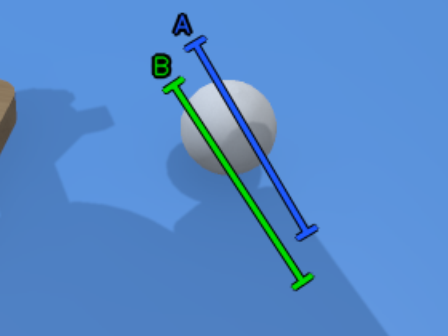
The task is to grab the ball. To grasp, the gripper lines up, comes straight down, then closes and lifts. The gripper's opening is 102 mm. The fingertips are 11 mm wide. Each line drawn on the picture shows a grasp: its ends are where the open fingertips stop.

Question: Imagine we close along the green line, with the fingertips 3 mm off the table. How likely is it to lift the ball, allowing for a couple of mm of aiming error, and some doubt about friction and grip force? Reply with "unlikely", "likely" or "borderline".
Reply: likely
